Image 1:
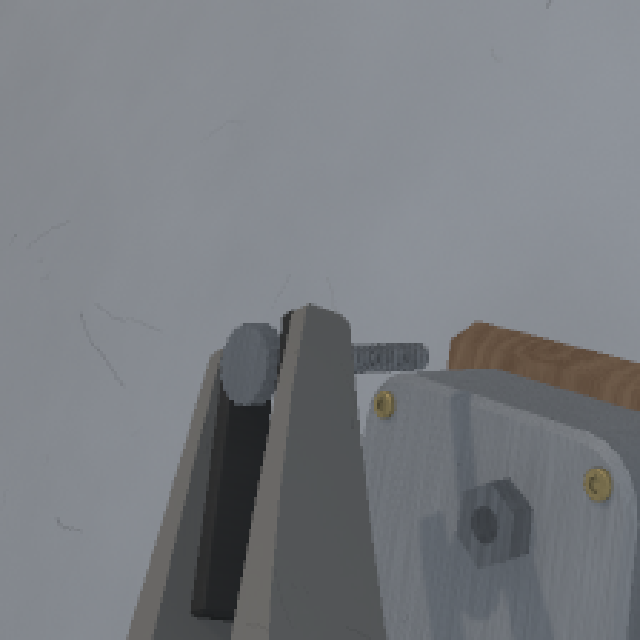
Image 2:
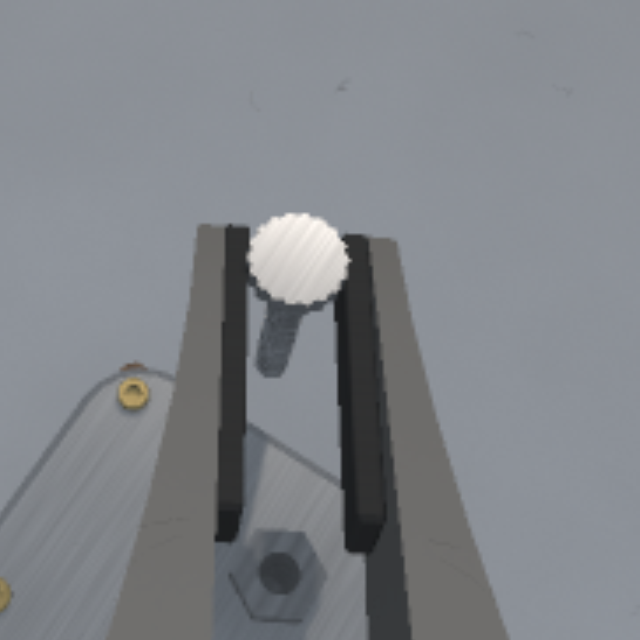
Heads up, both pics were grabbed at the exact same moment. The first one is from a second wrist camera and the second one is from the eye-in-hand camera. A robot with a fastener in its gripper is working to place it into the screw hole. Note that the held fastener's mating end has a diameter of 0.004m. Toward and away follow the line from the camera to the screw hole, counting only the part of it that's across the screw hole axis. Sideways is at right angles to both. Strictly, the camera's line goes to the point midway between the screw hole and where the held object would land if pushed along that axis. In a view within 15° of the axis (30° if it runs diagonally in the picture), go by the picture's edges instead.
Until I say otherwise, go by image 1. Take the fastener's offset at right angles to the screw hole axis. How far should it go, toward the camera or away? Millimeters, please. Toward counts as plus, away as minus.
+5.7 mm
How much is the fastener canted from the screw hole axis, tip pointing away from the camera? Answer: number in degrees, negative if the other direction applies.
0
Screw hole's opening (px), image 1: (484, 524)
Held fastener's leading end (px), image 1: (420, 356)
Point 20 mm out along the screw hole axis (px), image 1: (381, 551)
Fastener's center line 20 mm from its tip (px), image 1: (318, 360)
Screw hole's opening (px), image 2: (279, 573)
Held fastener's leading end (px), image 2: (270, 363)
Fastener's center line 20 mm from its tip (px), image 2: (286, 304)
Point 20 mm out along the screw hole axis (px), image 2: (297, 544)
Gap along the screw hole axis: 3.8 mm
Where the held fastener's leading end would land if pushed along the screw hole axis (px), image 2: (268, 373)
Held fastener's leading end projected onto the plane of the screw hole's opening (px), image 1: (437, 355)
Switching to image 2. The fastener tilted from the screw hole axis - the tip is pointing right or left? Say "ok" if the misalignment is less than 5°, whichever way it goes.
ok
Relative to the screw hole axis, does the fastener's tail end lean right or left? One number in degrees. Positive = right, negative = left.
0
